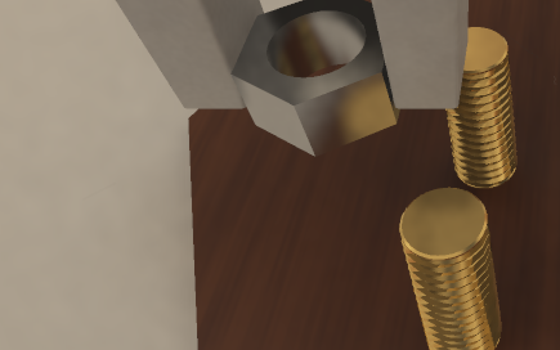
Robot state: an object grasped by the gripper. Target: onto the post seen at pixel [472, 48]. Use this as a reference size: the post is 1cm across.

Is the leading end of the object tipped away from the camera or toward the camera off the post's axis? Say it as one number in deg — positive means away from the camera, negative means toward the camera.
2
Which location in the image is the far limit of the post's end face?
[466, 26]
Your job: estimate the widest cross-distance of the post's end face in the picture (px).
70
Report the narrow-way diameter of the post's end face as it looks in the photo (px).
46
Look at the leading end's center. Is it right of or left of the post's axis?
Left
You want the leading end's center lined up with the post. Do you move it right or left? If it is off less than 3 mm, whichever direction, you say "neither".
Right
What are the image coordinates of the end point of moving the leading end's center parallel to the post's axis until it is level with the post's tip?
[347, 133]
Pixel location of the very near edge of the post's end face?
[479, 71]
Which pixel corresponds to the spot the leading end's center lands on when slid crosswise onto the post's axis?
[468, 11]
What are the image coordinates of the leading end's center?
[336, 95]
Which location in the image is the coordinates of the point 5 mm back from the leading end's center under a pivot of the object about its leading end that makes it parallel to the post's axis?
[327, 64]
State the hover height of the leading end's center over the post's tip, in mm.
6
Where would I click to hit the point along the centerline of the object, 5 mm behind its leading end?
[325, 65]
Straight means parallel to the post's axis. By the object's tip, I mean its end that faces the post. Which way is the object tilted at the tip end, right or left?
Right
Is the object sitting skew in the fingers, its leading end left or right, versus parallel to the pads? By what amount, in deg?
2° right
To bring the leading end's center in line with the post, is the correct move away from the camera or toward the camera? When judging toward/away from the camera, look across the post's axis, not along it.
Away
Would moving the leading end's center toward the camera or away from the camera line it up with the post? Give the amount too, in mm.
11 mm away
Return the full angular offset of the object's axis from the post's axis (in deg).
3
